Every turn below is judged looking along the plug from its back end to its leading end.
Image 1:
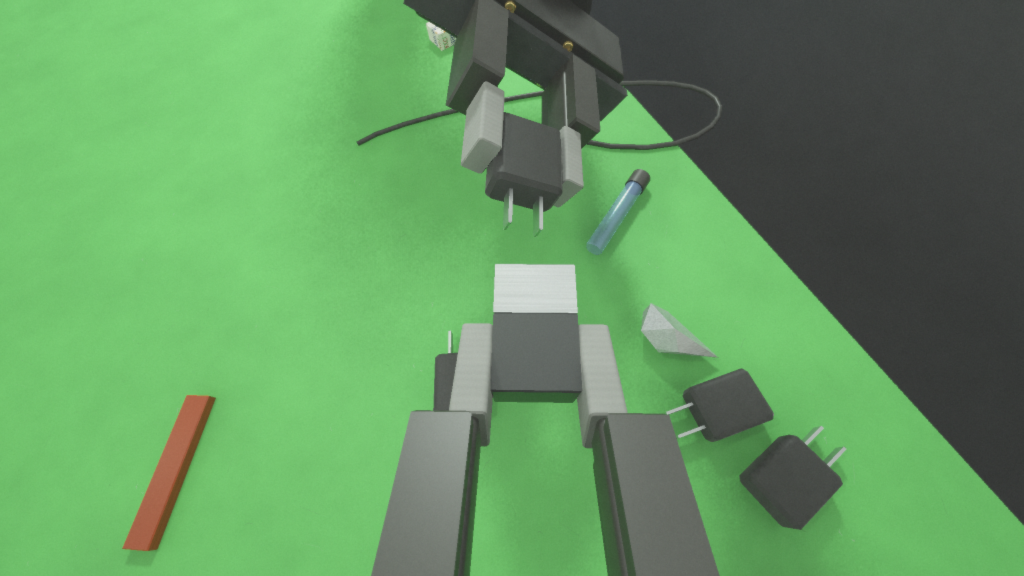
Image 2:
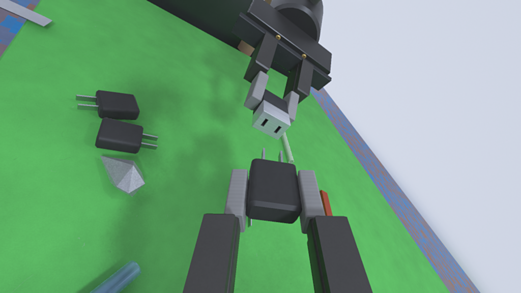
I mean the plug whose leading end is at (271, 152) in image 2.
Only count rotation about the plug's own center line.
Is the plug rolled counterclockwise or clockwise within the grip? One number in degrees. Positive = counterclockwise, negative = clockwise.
-11
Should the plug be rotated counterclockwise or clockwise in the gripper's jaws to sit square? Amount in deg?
Counterclockwise, 11 deg
